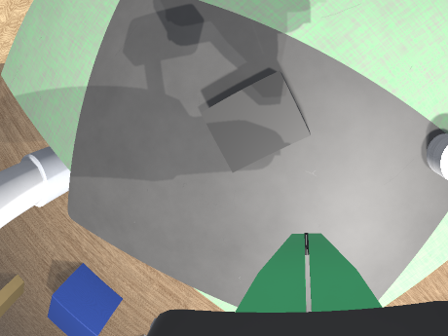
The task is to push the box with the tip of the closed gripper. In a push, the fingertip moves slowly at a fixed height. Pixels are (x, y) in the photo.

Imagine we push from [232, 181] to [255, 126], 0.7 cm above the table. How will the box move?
It slides along with almost no turn.

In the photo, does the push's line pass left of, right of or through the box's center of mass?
Through it

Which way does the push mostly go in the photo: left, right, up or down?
up
